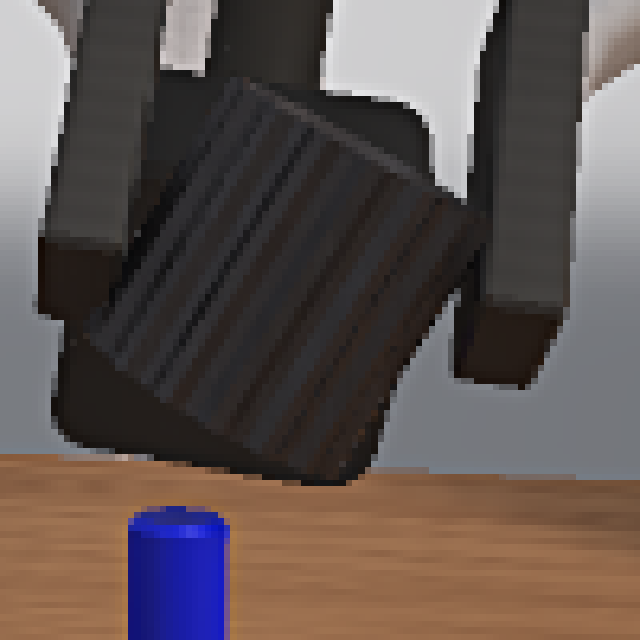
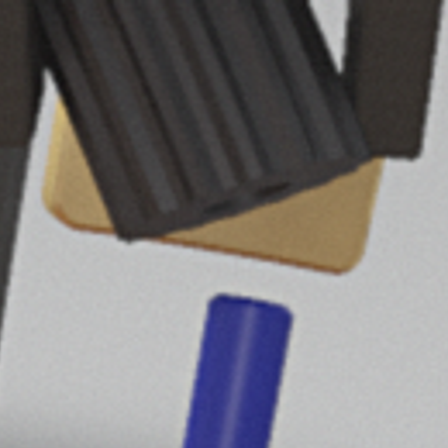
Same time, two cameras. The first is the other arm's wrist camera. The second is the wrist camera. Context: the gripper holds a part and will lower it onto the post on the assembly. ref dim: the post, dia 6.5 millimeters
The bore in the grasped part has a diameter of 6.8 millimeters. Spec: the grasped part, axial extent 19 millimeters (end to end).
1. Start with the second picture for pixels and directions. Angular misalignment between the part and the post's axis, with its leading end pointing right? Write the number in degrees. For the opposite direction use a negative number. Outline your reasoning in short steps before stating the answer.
Leading end at (246, 198)
10 mm back along its center line: (195, 74)
If it were straight, that would be at (269, 69)
The difference has a component of 71.7 px left
At about 14.41 px/mm, that's 71.7 / 14.41 = 5.0 mm
Its top leans asin(5.0 / 10) = 30° that way, so its leading end points right
So: 30
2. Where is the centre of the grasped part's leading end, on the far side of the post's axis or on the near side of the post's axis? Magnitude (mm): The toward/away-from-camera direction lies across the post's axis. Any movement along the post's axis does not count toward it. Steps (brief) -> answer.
Leading end at (246, 198), post at (252, 299)
Gap along the axis ≈ 7.0 mm
Pushed straight on, it lands at (229, 292)
Its miss has a component of 3.4 px to the near side
Scale that way ≈ 0.86 px/mm
Offset = 3.4 / 0.86 = 4.0 mm
So: near side, 4.0 mm
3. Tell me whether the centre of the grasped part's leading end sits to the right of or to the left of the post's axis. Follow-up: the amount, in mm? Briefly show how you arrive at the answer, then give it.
Leading end at (246, 198), post at (252, 299)
Gap along the axis ≈ 7.0 mm
Pushed straight on, it lands at (229, 292)
Its miss has a component of 24.5 px left
Scale that way ≈ 13.99 px/mm
Offset = 24.5 / 13.99 = 1.8 mm
So: left, 1.8 mm
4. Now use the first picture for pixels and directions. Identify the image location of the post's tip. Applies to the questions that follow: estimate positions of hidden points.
(178, 516)
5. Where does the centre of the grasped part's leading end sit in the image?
(209, 398)
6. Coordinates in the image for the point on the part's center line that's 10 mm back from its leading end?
(290, 268)
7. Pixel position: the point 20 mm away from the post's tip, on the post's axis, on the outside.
(181, 207)
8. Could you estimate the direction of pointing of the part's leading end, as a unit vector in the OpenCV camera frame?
[-0.46, 0.85, 0.26]
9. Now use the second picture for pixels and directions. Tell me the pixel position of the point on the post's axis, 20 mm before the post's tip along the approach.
(298, 49)
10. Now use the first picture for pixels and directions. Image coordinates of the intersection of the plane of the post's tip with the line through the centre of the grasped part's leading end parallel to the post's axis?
(208, 503)
